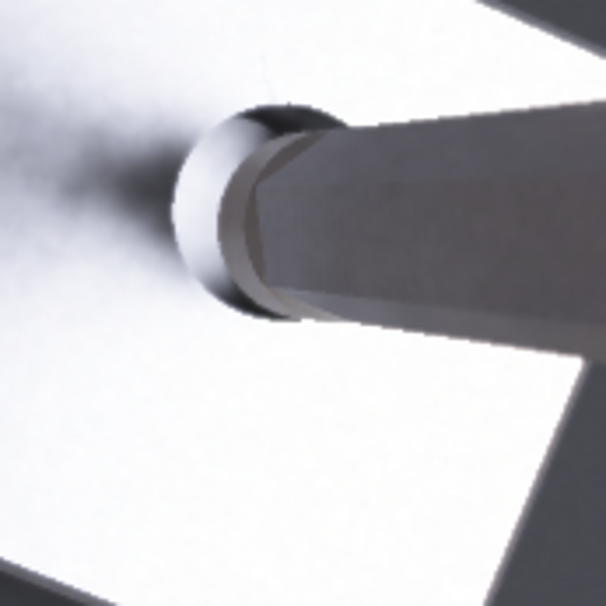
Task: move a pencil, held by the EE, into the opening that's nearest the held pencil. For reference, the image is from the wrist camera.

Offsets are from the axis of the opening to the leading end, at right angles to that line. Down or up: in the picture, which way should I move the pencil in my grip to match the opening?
up
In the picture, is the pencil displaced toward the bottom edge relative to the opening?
Yes
